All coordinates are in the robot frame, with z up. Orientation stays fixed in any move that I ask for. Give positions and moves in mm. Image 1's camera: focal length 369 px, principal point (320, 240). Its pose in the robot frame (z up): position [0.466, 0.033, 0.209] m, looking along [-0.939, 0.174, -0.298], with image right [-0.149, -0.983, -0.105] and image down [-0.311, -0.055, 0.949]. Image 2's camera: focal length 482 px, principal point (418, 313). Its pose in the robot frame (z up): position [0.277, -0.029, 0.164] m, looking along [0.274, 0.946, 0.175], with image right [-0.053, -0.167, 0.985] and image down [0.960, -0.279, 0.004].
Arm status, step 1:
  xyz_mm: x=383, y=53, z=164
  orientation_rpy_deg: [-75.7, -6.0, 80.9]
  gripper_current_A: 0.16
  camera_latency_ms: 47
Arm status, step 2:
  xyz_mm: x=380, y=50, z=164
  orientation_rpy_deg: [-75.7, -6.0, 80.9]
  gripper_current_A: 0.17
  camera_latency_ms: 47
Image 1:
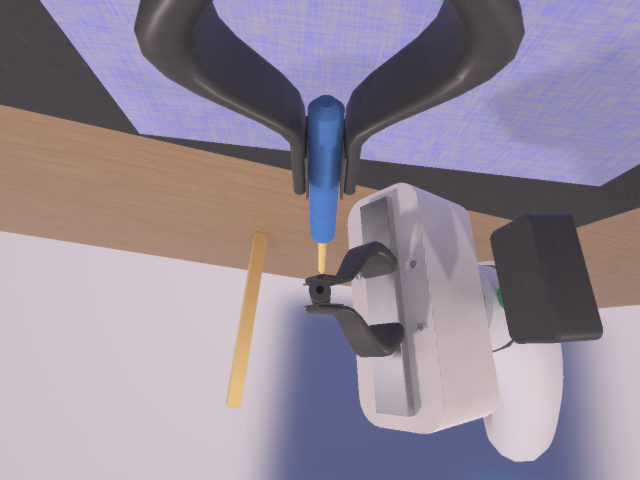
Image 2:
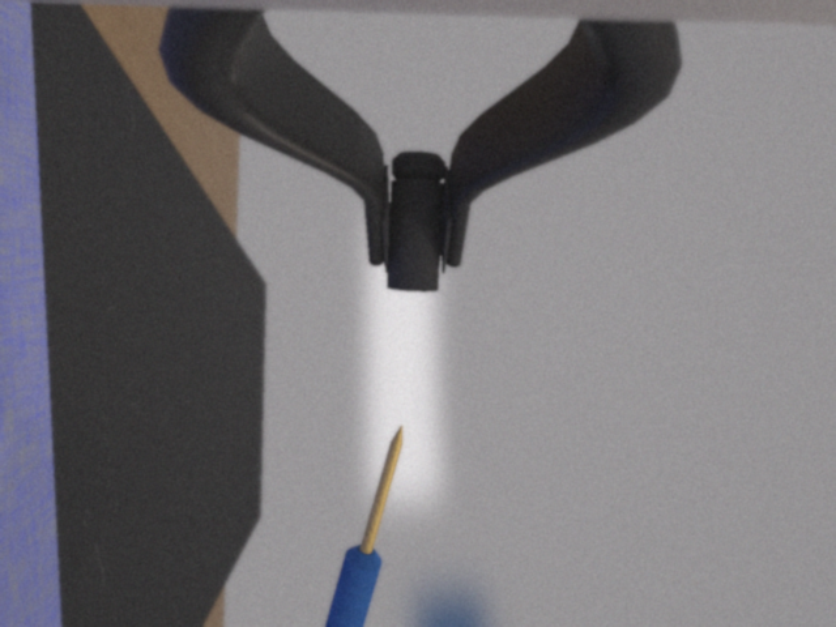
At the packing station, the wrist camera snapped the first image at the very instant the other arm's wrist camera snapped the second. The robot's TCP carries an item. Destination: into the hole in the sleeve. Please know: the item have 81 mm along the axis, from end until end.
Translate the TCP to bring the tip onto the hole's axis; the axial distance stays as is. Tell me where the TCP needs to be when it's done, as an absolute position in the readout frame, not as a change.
x=380, y=51, z=165
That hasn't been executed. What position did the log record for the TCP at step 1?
x=383, y=53, z=164
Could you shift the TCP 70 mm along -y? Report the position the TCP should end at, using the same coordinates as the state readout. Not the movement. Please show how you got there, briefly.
Now at x=380, y=50, z=164
Move by x=0, y=-70, z=0
x: 380 + 0 = 380
y: 50 - 70 = -20
z: 164 + 0 = 164
Answer: x=380, y=-20, z=164
